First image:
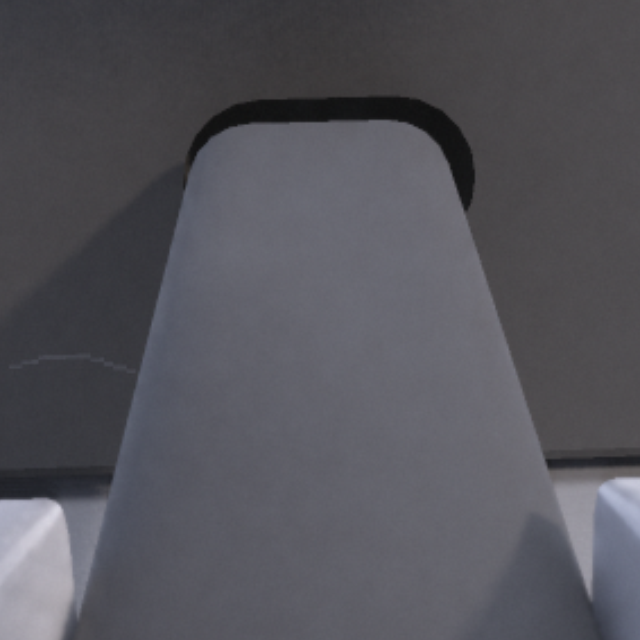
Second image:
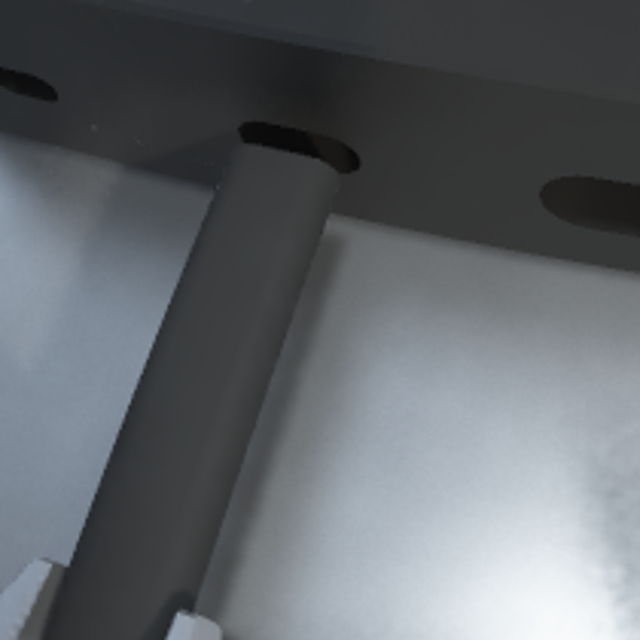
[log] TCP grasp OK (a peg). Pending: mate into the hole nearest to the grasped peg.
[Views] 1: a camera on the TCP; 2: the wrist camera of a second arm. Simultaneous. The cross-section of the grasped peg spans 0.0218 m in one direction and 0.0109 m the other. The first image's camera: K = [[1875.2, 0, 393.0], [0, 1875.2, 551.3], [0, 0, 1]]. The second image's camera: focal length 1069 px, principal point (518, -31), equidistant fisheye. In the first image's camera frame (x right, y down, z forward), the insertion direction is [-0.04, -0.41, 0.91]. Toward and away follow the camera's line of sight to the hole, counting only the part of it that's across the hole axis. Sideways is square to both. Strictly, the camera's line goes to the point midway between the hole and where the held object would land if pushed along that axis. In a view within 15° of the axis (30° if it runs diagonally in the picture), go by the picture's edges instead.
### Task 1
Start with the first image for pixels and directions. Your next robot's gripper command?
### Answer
It's lined up and straight, so push it straight in.
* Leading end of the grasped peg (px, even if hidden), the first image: (320, 186)
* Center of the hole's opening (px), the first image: (329, 180)
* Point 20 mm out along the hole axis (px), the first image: (332, 240)
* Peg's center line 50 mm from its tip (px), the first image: (327, 380)
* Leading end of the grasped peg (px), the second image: (287, 163)
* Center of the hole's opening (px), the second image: (298, 147)
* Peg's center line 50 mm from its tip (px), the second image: (194, 408)
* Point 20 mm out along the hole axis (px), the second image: (263, 239)
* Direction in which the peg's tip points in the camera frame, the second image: [0.22, -0.74, 0.64]
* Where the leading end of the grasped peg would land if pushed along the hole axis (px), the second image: (294, 145)
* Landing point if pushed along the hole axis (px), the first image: (319, 175)
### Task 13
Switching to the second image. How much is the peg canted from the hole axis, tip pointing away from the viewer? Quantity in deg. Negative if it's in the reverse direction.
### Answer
0.0
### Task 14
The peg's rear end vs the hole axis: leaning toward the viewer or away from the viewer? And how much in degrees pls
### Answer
0.0 degrees
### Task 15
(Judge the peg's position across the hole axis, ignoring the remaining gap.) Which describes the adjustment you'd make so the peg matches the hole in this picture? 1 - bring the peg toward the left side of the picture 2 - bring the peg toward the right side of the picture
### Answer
2
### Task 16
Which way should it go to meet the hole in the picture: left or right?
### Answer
Right
